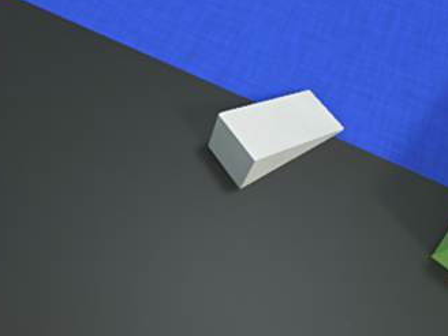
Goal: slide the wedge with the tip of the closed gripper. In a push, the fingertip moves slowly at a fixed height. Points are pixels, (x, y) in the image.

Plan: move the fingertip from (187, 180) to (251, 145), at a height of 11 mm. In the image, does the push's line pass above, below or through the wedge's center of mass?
Through it

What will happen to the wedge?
It slides along with almost no turn.
